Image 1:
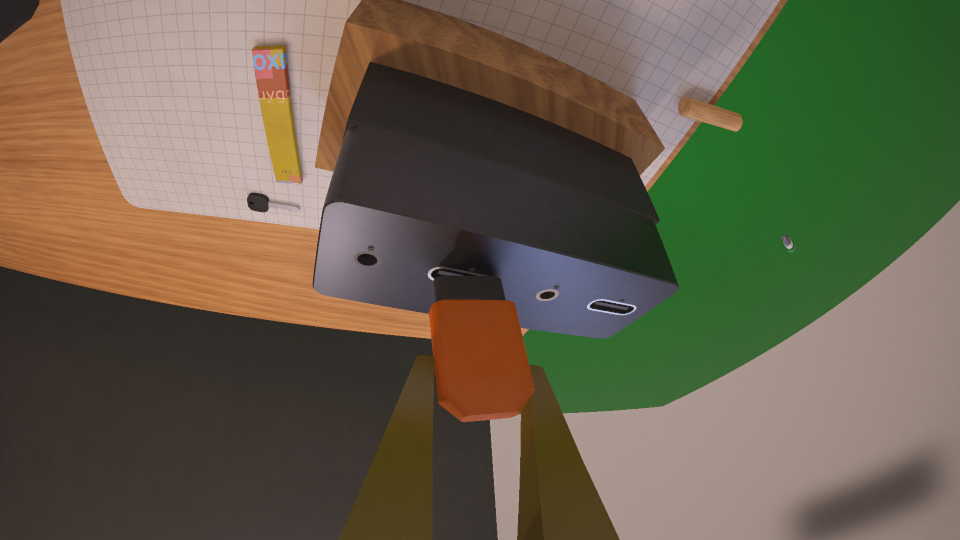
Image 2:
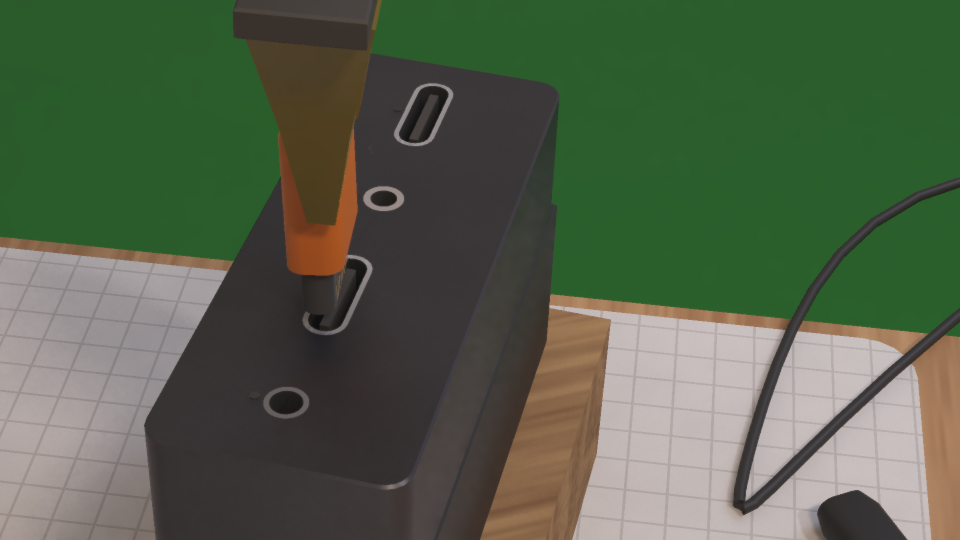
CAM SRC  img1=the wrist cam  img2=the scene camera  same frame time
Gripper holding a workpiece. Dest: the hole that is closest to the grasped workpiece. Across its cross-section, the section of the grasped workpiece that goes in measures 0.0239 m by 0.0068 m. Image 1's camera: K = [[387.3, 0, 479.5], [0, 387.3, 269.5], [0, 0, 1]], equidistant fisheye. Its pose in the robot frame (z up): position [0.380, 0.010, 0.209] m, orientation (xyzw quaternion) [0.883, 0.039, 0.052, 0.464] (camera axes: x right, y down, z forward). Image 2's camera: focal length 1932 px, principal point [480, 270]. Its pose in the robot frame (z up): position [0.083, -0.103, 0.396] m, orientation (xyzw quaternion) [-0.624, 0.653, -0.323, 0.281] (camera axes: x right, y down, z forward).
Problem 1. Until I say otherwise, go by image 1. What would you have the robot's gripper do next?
Swing the workpiece's tail end 6 degrees left, pivoting on its tip. Twist it 9 degrees clockwise, as seen from its tail end. Move the workpiece 1.1 mm left and 2.4 mm away from the camera. Then guide it straight in.
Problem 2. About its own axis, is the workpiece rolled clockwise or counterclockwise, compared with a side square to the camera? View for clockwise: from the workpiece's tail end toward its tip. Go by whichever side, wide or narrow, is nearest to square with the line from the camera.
Clockwise
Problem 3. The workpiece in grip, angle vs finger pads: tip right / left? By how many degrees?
Left, 8 degrees
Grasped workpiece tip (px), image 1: [467, 281]
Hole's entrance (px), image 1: [464, 279]
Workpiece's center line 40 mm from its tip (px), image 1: [486, 394]
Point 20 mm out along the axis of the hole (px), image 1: [466, 331]
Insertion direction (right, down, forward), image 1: [-0.06, -0.82, 0.56]
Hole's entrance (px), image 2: [338, 294]
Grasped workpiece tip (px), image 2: [325, 282]
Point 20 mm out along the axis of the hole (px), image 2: [337, 218]
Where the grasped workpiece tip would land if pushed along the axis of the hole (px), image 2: [325, 291]
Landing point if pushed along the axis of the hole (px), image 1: [467, 275]
